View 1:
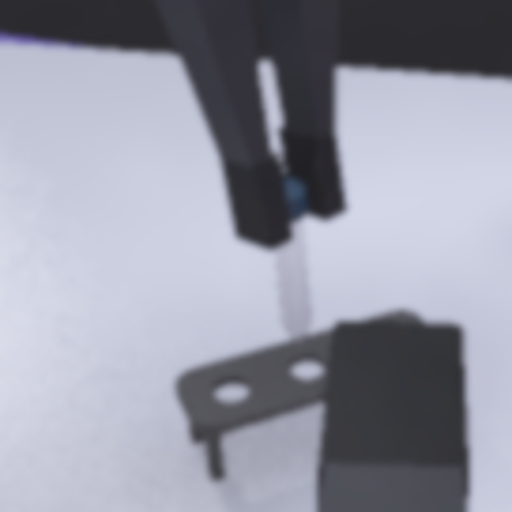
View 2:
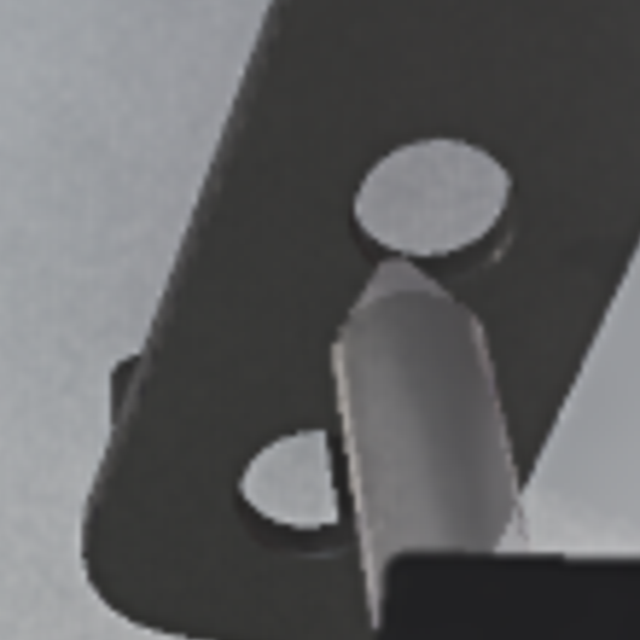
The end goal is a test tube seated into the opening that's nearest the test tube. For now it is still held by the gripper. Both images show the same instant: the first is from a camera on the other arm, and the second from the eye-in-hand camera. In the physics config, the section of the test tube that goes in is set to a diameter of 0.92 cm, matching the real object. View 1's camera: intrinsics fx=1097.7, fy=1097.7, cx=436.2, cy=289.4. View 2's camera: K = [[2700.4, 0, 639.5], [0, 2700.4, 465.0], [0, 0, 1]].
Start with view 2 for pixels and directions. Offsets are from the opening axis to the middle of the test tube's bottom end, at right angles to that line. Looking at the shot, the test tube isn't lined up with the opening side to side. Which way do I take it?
Right
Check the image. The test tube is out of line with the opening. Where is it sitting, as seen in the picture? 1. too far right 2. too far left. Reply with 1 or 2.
2
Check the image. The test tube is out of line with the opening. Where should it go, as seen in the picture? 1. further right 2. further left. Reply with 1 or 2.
1
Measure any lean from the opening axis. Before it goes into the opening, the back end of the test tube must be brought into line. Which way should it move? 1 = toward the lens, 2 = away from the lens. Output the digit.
1
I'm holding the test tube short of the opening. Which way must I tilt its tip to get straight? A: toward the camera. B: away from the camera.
B
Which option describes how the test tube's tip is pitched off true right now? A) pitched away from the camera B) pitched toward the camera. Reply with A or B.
B
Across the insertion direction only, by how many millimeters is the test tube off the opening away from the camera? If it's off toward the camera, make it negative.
-0.8 mm
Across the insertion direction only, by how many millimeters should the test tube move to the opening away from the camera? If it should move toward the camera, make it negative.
+0.8 mm
